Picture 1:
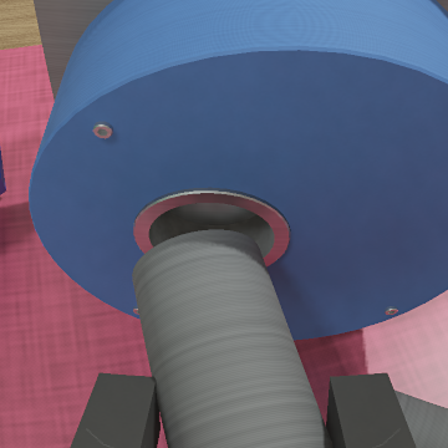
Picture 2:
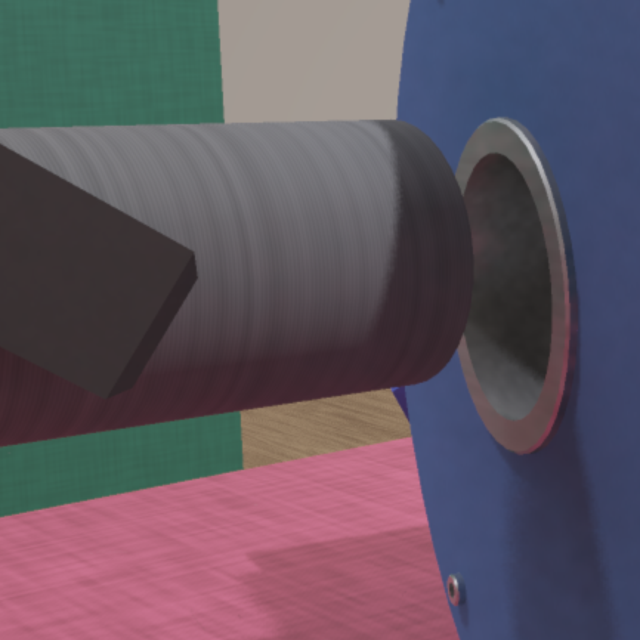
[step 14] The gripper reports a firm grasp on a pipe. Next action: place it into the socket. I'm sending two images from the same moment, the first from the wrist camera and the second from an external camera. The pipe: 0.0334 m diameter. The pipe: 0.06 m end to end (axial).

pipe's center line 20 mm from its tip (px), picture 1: [216, 335]
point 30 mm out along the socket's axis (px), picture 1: [207, 337]

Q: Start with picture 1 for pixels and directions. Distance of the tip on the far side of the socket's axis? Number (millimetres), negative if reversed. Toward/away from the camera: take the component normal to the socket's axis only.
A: -5

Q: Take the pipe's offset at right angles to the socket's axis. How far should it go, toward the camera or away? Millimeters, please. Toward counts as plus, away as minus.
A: -5 mm
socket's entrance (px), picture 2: [501, 287]
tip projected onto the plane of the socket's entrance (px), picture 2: [491, 246]
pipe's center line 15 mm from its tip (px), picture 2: [289, 262]

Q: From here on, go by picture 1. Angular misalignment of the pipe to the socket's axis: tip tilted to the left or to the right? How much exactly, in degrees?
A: 15 degrees left

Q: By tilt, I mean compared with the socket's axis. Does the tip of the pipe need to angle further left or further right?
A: Further right
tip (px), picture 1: [197, 268]

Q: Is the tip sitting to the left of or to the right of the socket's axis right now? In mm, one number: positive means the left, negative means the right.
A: 3

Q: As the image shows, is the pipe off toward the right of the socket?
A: No
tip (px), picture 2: [396, 252]
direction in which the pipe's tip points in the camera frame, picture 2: [0.73, -0.09, 0.68]
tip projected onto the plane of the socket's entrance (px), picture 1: [199, 229]

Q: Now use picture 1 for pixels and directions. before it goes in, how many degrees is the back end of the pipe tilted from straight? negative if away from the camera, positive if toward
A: +2°

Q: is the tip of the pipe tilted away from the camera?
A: yes
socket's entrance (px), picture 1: [211, 239]
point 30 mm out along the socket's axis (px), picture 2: [264, 306]
